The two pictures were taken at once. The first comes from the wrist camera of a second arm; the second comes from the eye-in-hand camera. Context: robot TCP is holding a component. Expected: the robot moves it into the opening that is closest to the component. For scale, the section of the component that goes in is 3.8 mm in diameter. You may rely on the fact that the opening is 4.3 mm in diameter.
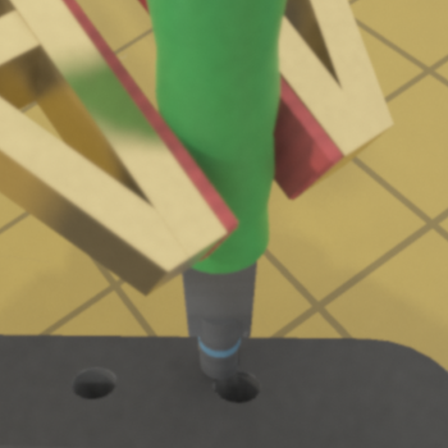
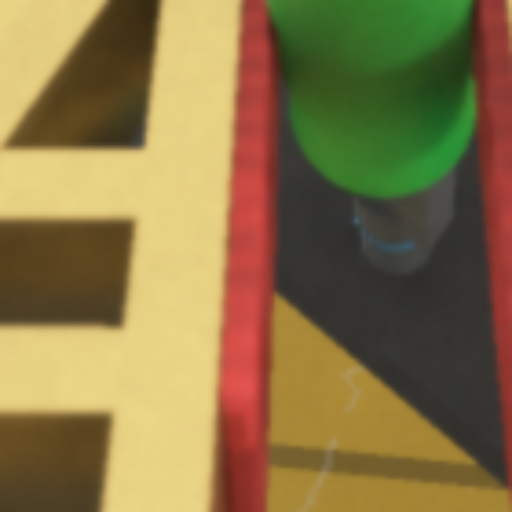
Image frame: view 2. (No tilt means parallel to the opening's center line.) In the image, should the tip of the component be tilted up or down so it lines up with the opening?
up

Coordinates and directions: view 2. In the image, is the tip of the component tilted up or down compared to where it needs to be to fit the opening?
down

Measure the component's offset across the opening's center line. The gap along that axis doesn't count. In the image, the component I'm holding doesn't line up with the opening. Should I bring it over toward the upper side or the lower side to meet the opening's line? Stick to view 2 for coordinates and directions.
upper

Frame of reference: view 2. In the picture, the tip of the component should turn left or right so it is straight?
right
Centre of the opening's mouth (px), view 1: [237, 386]
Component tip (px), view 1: [219, 362]
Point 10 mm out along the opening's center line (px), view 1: [237, 300]
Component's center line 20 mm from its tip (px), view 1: [218, 230]
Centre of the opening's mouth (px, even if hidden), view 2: [401, 173]
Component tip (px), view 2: [397, 235]
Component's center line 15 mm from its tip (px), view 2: [386, 136]
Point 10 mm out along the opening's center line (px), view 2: [352, 165]
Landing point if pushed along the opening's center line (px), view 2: [400, 235]
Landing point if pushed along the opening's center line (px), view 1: [219, 368]

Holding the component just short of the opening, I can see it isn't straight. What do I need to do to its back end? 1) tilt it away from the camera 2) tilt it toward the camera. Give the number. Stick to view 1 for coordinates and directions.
1

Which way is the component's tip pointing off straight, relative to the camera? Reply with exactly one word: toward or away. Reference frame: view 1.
away
